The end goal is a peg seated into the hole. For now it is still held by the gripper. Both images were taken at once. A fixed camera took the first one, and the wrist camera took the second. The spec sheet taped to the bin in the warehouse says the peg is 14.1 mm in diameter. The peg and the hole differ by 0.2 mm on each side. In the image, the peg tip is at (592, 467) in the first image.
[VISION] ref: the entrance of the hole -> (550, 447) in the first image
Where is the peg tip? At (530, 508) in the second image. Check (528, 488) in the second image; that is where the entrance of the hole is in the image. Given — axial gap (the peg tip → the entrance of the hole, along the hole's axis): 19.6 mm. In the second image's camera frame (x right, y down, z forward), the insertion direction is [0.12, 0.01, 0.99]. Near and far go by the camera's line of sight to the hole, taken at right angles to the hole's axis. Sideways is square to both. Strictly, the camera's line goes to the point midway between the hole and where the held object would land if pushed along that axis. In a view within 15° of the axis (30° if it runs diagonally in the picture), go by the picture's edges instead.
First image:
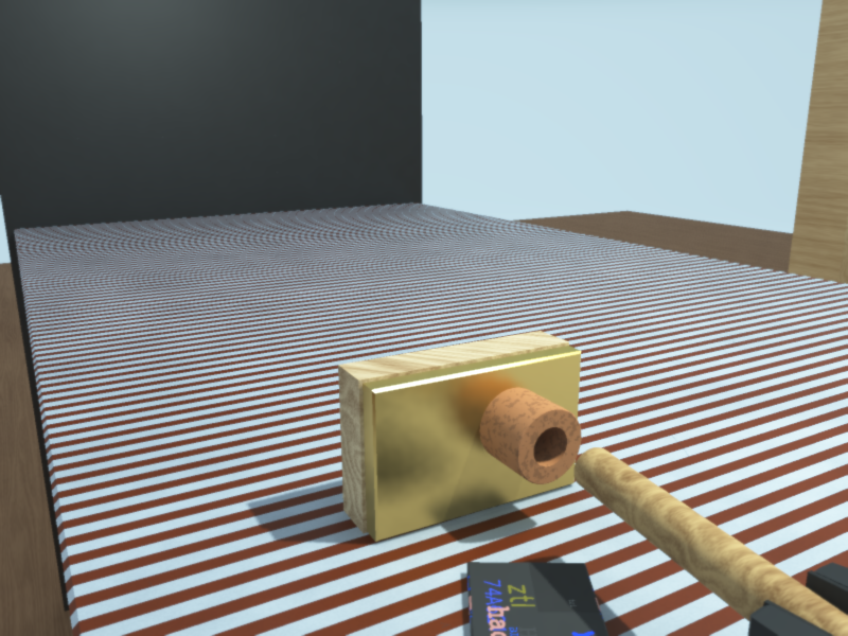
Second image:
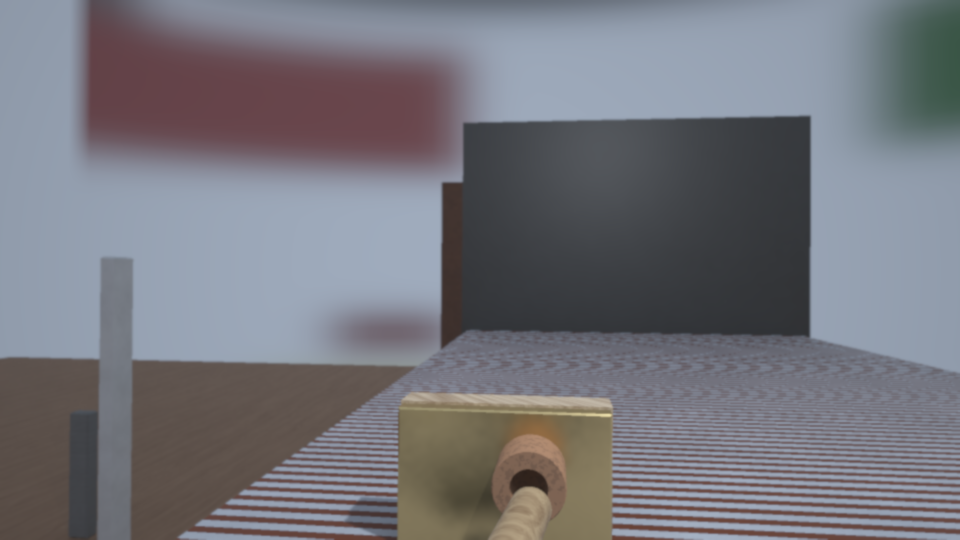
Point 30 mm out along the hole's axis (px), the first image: (611, 483)
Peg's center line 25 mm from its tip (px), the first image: (641, 504)
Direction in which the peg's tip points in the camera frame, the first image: [-0.36, -0.24, 0.90]
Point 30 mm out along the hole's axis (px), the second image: (524, 521)
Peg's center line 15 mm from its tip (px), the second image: (522, 525)
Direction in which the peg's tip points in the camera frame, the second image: [0.25, 0.01, 0.97]
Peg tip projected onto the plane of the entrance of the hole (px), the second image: (533, 487)
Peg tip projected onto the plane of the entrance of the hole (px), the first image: (554, 444)

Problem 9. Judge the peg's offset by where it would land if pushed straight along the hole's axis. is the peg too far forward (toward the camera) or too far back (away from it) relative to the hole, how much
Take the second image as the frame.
too far forward, 0.6 mm

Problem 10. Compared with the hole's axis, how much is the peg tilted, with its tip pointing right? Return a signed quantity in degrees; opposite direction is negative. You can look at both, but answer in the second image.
7

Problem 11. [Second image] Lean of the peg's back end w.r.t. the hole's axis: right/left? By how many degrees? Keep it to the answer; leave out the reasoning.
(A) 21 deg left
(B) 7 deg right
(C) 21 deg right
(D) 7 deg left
D

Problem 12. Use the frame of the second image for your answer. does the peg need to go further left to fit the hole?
yes

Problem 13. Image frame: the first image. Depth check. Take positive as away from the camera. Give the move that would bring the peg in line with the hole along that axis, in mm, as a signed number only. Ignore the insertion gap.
-1.0

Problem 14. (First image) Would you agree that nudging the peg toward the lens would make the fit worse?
No
